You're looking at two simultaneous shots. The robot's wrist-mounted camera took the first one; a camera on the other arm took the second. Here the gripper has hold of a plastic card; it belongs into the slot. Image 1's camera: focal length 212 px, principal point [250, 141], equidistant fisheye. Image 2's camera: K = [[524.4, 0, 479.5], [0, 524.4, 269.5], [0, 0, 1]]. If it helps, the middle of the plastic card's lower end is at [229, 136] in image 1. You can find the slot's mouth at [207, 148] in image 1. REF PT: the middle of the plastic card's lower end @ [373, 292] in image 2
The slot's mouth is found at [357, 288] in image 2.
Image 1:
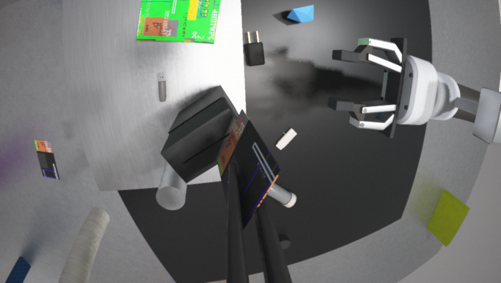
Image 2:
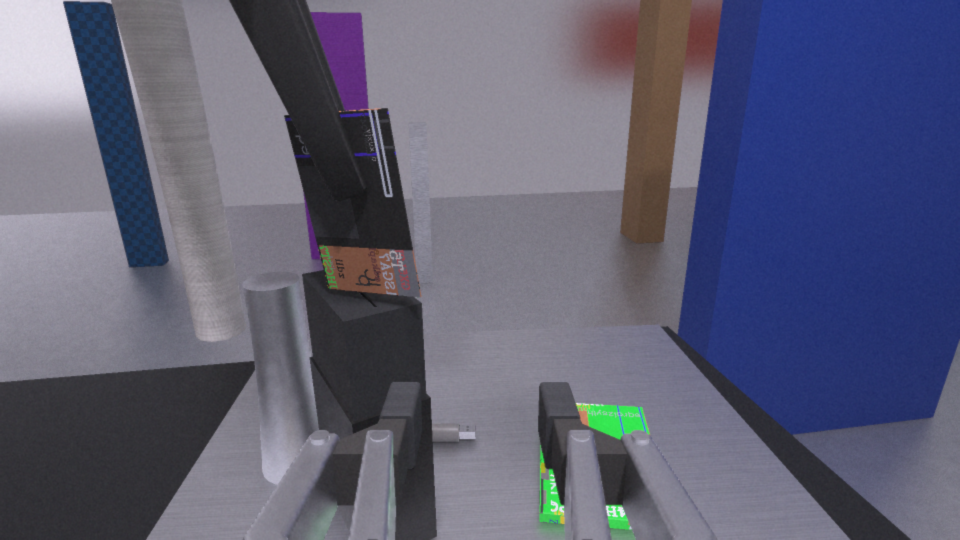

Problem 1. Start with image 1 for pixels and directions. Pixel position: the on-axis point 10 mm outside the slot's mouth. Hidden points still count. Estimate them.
[207, 152]
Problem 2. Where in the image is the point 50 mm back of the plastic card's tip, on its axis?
[241, 170]
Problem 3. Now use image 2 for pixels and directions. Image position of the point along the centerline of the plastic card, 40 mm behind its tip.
[356, 215]
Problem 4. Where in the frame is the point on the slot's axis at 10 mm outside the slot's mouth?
[355, 270]
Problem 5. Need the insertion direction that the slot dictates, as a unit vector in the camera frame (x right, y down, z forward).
[0.01, 0.94, 0.34]
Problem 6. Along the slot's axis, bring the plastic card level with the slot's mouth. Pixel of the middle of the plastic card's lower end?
[374, 303]
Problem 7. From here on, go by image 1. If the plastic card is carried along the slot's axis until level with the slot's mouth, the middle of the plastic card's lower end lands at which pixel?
[228, 134]
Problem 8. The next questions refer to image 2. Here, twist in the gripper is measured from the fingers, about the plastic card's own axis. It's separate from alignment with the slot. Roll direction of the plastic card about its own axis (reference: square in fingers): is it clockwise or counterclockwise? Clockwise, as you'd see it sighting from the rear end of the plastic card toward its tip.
Clockwise
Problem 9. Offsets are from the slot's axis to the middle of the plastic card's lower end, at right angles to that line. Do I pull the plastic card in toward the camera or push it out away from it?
Push it out away from the camera, 22 mm.
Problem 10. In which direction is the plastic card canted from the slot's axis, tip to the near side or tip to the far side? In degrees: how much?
Far side, 3 degrees
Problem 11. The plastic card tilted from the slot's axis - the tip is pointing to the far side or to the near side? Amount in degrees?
Far side, 3 degrees
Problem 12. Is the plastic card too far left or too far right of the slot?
right
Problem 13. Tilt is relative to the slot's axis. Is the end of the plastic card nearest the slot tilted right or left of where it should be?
right
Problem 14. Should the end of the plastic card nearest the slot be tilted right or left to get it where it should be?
left
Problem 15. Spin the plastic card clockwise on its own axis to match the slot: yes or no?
Yes
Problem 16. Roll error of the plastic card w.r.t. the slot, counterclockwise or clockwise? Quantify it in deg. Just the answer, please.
Counterclockwise, 35 degrees
